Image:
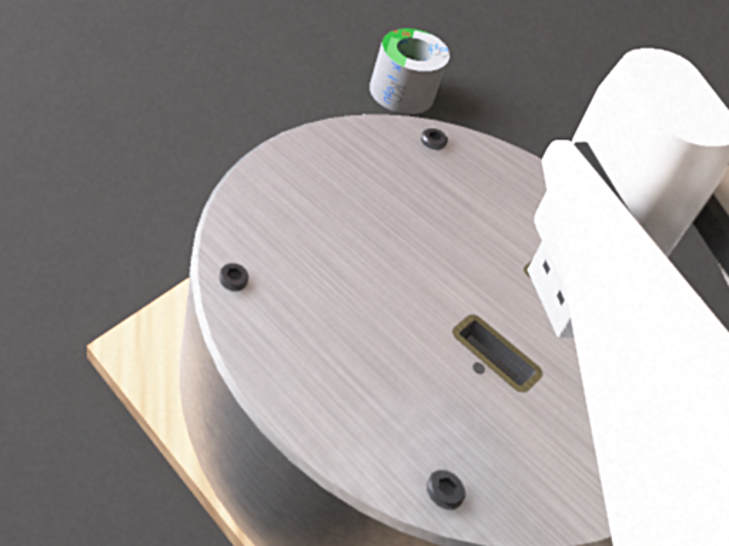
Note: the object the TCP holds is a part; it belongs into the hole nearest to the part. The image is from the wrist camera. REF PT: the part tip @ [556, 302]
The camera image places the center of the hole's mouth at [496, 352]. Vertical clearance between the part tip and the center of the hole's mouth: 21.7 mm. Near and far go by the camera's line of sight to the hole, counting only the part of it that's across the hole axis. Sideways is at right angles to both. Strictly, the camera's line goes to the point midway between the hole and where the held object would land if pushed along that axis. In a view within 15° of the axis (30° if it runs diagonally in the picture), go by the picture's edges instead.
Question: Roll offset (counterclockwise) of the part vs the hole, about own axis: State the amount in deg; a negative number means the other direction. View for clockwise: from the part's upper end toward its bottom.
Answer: -36
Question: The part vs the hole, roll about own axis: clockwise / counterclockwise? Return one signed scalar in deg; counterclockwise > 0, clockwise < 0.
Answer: -36
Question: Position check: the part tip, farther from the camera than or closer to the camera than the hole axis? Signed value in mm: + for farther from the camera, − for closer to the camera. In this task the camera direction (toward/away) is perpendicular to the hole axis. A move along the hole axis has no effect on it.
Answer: -2.2
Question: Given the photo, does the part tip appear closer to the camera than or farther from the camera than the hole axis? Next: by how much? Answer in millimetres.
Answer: closer, 2.2 mm
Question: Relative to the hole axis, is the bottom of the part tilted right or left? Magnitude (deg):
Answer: right, 1°
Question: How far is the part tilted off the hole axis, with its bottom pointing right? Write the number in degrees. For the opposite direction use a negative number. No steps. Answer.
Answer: +1
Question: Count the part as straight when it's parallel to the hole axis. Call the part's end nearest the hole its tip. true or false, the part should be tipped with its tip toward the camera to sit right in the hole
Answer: true
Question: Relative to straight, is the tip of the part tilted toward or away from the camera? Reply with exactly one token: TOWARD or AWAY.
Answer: AWAY
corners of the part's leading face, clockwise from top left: [526, 269], [555, 268], [588, 338], [557, 338]
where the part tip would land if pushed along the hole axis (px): [512, 374]
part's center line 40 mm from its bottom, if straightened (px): [668, 121]
